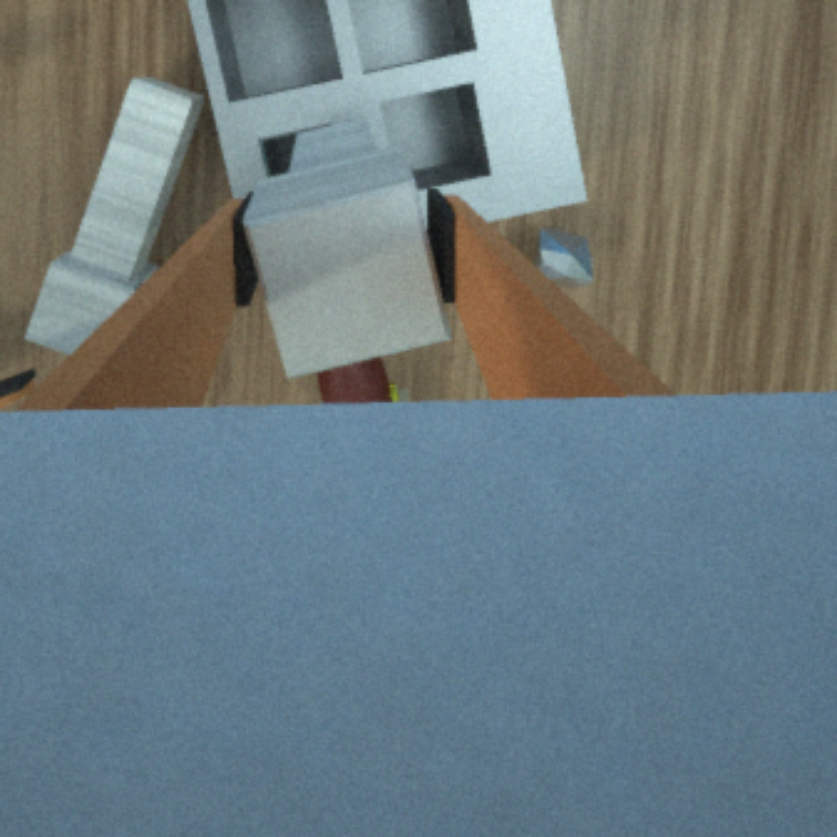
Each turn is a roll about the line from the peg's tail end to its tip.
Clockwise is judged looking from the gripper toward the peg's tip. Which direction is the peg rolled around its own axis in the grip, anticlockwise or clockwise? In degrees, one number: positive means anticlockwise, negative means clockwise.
13.0
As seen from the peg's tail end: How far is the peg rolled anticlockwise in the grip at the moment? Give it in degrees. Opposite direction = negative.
13.0
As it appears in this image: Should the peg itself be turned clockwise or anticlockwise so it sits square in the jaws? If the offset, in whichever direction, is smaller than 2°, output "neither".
clockwise
